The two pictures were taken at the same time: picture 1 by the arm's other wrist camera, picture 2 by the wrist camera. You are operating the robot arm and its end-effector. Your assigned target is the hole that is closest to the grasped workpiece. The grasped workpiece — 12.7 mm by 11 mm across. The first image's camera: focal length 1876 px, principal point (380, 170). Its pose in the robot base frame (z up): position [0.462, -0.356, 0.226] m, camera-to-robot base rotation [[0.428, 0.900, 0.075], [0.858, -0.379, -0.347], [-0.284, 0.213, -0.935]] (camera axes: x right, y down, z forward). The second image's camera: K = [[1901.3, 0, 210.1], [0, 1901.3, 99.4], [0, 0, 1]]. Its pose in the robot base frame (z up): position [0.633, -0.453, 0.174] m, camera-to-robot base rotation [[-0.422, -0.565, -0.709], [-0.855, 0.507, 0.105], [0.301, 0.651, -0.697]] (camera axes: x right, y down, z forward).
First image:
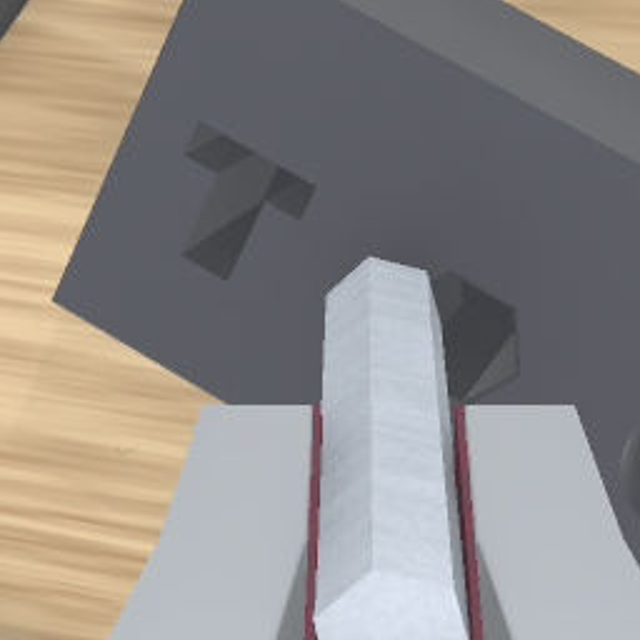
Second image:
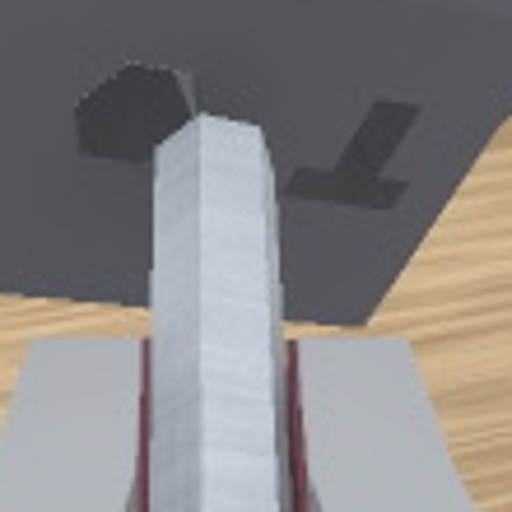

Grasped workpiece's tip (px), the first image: (383, 309)
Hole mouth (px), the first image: (456, 340)
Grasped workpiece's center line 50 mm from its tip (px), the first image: (391, 560)
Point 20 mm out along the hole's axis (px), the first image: (406, 401)
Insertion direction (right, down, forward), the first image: [0.28, -0.21, 0.93]
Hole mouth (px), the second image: (137, 119)
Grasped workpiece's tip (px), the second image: (215, 161)
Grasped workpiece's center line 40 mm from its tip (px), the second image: (219, 448)
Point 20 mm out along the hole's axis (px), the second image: (195, 258)
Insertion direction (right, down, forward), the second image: [-0.30, -0.65, 0.70]
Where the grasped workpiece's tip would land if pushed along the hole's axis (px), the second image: (202, 134)
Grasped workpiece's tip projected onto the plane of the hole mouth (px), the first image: (394, 298)
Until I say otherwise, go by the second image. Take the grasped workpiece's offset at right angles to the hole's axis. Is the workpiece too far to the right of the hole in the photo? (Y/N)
Y
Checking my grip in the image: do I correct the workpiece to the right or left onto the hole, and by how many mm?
Left, 6 mm
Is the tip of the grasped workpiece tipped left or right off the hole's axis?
Right
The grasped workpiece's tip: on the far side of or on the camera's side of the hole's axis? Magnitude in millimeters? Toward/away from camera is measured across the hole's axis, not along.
Far side, 6 mm
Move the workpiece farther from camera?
No
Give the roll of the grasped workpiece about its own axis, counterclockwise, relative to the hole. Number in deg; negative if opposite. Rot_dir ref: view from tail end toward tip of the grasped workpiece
9
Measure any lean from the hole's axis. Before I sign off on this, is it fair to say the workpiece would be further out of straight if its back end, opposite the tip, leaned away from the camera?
No
